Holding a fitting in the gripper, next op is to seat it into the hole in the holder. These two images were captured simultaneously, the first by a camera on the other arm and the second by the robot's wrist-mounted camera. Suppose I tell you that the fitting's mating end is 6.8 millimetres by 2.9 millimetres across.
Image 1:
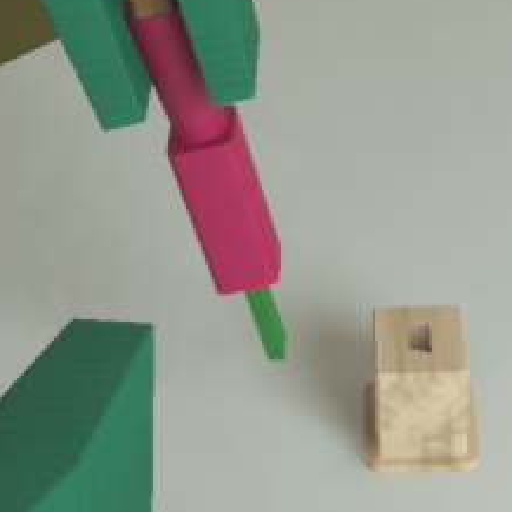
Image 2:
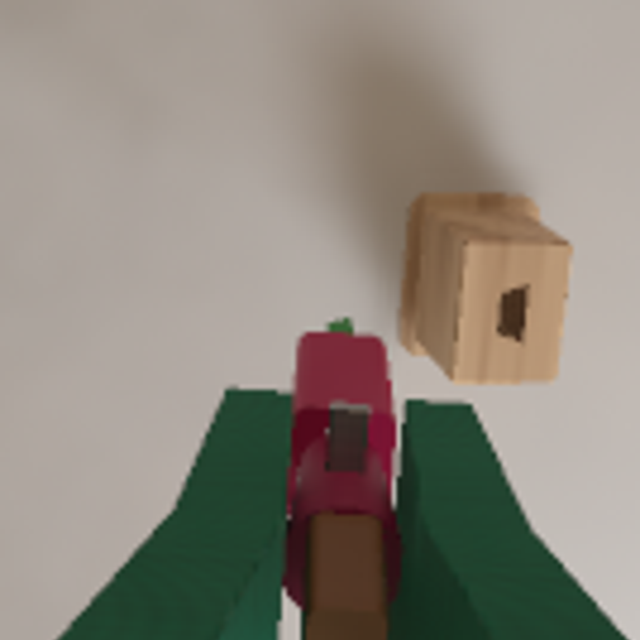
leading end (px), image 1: (277, 350)
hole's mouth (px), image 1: (419, 338)
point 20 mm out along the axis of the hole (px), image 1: (418, 237)
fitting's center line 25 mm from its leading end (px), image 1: (234, 224)
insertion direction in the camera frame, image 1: [0.00, 0.81, 0.59]
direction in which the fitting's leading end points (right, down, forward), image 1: [0.22, 0.79, 0.57]
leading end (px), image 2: (338, 341)
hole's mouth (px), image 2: (512, 313)
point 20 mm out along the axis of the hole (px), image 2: (569, 364)
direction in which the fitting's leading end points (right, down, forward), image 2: [0.01, -0.32, 0.95]
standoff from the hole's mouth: 0.9 mm
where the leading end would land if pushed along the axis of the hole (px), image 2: (336, 339)
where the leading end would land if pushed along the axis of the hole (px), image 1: (277, 355)
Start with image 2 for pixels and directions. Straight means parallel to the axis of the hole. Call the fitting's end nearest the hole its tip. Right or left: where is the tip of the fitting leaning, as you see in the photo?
right
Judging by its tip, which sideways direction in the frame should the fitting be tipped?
Left
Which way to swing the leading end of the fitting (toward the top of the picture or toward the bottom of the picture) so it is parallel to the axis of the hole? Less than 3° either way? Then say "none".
none
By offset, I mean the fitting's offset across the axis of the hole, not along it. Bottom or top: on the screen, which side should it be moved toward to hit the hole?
top
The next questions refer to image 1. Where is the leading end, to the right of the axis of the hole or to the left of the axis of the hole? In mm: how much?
23.2 mm left
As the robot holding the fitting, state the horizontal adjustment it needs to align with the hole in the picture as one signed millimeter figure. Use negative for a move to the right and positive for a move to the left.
-23.2 mm
